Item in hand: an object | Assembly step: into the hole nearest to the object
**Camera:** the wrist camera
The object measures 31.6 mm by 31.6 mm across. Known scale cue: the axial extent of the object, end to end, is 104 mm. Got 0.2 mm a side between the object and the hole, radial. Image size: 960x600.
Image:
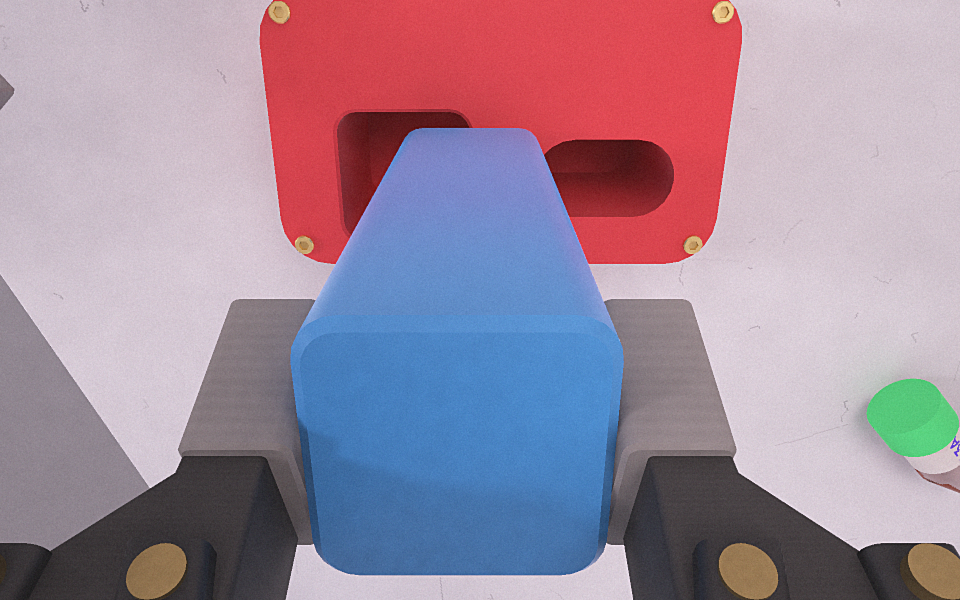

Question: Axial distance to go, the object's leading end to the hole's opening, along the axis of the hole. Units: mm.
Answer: Unclear from nearly end-on: probably 0 to 13 mm. A look from the side would help.
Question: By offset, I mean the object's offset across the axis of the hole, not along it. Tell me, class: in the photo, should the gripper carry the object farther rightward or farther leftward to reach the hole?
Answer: It should carry it farther leftward.
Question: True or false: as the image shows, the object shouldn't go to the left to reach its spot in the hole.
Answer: False
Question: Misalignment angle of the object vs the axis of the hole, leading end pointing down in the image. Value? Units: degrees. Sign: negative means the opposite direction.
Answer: 0
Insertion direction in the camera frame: [0.00, -0.40, 0.92]
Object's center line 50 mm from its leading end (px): (467, 270)
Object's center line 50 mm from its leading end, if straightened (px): (467, 270)
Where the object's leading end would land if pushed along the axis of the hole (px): (471, 188)
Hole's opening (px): (405, 179)
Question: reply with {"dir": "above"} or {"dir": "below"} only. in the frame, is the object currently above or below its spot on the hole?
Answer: {"dir": "below"}
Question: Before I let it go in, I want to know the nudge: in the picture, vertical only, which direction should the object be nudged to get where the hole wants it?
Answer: Up
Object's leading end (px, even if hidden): (471, 194)
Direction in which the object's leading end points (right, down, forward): [0.00, -0.40, 0.92]
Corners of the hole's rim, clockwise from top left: (334, 112), (470, 112), (470, 241), (345, 241)
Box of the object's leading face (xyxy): [407, 132, 534, 252]
